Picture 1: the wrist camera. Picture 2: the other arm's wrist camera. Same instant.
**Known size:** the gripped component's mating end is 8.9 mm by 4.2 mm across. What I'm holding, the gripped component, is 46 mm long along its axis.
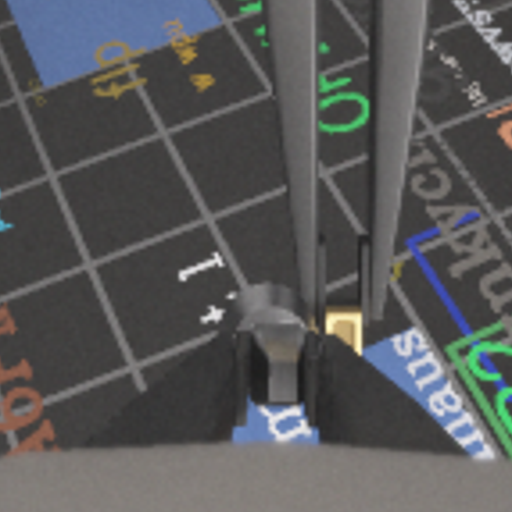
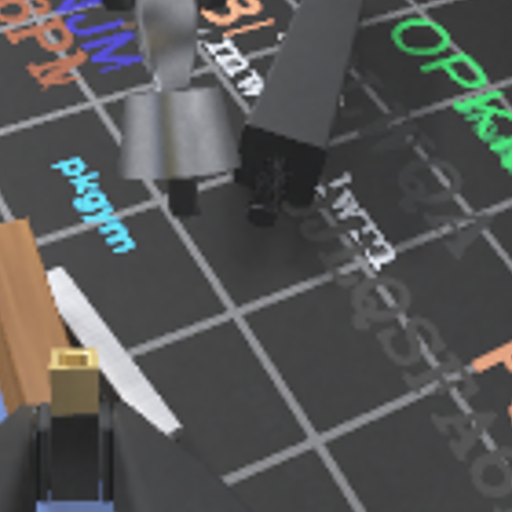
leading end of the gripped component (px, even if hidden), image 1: [264, 327]
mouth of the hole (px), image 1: [344, 341]
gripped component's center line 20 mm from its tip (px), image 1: [271, 348]
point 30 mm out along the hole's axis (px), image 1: [352, 372]
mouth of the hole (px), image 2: [74, 358]
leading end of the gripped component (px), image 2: [183, 213]
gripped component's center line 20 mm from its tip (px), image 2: [172, 88]
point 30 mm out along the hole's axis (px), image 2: [71, 183]
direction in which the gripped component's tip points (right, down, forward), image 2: [0.11, 0.98, 0.17]
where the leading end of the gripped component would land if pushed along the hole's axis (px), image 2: [182, 369]
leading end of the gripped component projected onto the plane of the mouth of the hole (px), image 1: [265, 305]

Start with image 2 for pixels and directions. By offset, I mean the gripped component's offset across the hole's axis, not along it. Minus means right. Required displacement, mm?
18.3 mm

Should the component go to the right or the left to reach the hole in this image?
The left

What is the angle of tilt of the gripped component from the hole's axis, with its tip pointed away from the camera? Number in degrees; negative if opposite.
0.0

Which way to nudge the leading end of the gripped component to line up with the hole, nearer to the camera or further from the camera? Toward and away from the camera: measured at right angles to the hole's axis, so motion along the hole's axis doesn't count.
further

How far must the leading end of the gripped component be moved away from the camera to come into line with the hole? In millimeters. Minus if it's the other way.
7.5

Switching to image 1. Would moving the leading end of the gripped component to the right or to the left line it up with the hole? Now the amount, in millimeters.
17.9 mm right

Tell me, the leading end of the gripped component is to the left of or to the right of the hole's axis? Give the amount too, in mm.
17.9 mm left
